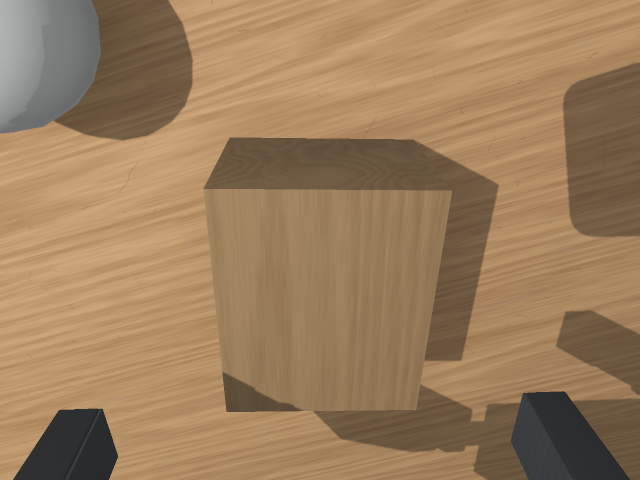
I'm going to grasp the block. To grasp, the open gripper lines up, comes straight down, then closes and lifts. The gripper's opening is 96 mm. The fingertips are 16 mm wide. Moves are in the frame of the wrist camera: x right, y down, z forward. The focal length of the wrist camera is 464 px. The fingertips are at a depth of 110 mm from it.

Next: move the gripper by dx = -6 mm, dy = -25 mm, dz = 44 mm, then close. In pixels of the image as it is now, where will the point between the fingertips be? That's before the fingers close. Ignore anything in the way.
(298, 297)

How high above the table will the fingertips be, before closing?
23 mm

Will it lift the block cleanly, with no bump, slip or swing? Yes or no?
Yes
